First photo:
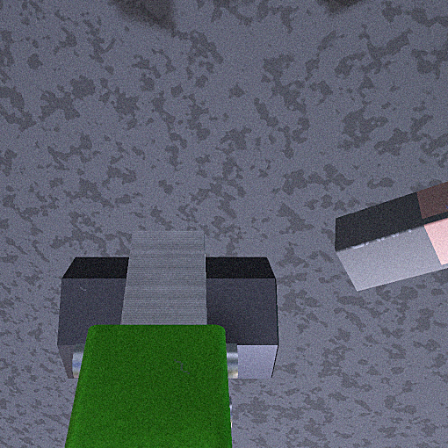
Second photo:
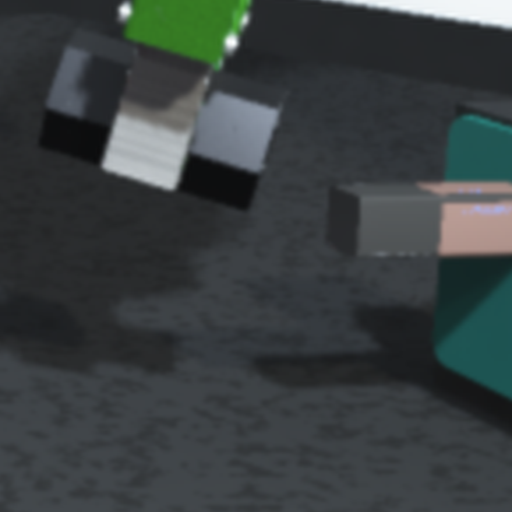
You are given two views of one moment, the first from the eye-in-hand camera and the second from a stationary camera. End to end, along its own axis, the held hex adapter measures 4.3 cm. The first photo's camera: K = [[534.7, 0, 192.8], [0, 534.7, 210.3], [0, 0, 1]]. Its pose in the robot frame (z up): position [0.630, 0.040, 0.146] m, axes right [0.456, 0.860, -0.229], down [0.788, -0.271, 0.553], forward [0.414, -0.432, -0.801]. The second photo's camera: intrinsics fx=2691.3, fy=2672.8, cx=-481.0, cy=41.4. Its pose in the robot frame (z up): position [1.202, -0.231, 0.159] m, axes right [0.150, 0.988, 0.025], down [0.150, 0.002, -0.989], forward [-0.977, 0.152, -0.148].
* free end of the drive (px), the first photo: (346, 253)
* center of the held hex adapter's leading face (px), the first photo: (269, 316)
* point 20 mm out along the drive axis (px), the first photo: (267, 277)
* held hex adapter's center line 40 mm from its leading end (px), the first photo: (86, 316)
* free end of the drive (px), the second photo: (342, 221)
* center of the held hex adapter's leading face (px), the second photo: (268, 151)
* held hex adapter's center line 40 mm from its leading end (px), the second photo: (73, 91)
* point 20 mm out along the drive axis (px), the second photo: (251, 223)
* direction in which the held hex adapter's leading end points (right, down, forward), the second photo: [0.91, 0.30, -0.28]
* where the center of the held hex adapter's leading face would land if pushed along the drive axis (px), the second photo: (346, 150)
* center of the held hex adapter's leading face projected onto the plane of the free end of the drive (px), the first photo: (345, 296)

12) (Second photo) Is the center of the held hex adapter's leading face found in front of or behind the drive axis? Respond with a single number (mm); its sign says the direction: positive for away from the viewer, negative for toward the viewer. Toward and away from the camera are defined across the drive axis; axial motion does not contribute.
-2.7

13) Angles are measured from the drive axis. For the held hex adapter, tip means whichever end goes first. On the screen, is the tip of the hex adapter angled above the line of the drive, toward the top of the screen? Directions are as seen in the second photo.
No

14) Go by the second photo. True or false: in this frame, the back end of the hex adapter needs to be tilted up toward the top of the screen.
False

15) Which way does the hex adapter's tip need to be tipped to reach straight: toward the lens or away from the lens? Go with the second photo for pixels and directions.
Away from the lens, by 28.4°.

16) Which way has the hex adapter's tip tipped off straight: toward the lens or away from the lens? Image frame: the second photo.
Toward the lens, by 28.4°.

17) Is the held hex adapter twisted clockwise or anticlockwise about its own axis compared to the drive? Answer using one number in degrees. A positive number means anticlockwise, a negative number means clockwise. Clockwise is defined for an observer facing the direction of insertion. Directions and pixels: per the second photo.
-13.4

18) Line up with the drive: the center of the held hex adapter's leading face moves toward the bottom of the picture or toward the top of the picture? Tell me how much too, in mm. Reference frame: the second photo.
down, 14.3 mm

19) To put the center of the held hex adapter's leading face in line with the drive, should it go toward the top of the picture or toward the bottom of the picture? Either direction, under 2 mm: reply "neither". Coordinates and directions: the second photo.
down
